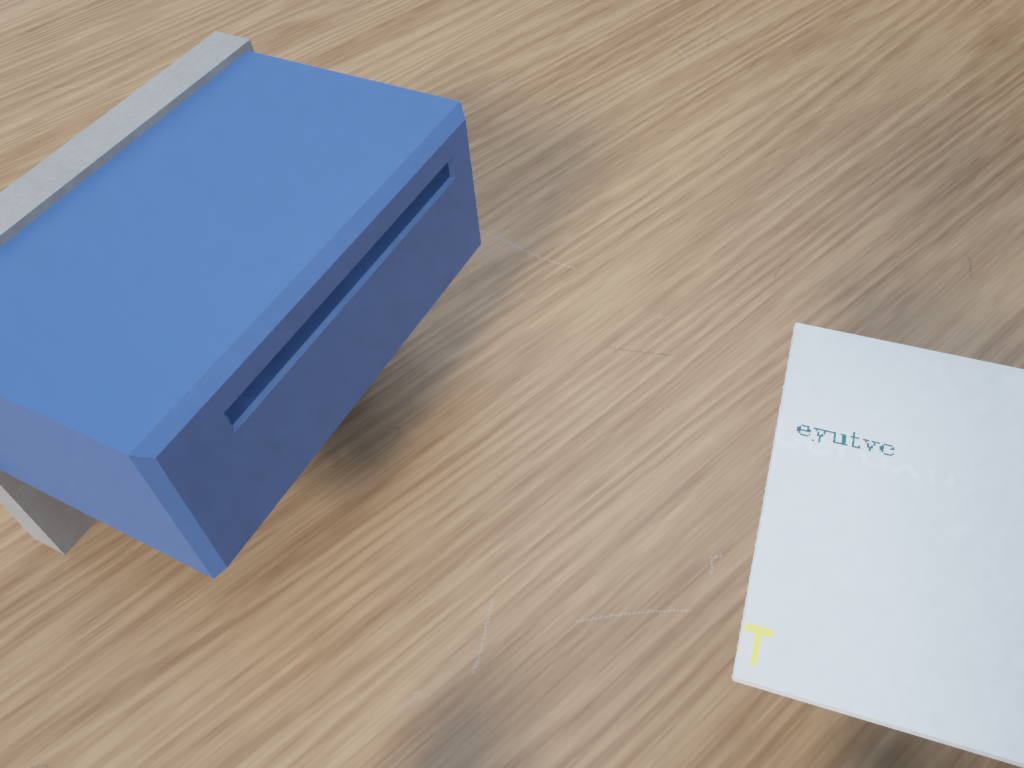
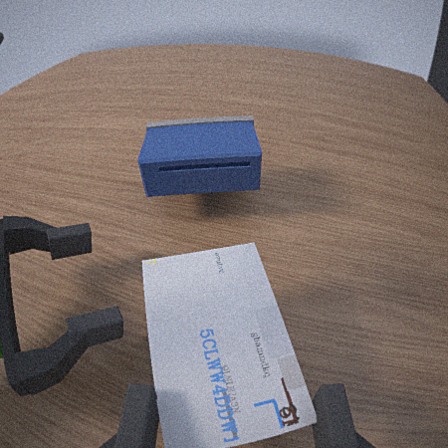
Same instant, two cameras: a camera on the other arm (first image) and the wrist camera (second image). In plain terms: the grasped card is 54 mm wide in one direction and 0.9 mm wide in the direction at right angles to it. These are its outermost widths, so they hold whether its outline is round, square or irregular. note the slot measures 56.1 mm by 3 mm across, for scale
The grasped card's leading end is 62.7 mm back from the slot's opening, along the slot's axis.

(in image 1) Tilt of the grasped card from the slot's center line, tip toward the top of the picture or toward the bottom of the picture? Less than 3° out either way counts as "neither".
down
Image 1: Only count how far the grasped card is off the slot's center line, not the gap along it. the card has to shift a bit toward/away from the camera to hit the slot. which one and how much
toward, 2.0 mm
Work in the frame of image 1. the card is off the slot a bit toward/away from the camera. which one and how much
away, 2.0 mm
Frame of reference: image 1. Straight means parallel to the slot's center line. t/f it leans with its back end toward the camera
false
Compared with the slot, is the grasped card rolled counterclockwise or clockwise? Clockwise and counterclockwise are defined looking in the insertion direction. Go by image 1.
clockwise
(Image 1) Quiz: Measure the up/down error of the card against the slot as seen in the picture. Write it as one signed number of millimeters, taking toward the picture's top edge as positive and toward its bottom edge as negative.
-6.4 mm
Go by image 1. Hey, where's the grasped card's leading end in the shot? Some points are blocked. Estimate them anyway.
(767, 474)
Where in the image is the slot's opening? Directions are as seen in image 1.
(355, 280)
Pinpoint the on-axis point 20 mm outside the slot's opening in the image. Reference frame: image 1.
(475, 320)
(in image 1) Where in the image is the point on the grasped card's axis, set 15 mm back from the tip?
(895, 505)
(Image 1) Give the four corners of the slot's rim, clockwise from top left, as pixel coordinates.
(451, 161), (453, 177), (235, 427), (228, 412)
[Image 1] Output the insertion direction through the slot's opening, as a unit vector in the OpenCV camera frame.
[-0.88, -0.32, 0.35]
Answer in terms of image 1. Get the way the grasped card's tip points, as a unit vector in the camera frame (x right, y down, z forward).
[-0.95, -0.23, 0.22]
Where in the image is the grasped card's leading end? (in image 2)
(198, 251)
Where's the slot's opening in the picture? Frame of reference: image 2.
(204, 166)
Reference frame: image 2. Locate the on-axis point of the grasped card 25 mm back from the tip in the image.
(209, 297)
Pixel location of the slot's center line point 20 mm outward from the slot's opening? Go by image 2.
(204, 186)
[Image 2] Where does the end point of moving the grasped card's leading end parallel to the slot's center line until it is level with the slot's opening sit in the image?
(198, 174)
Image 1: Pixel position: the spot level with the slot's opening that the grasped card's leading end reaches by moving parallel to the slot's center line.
(348, 324)
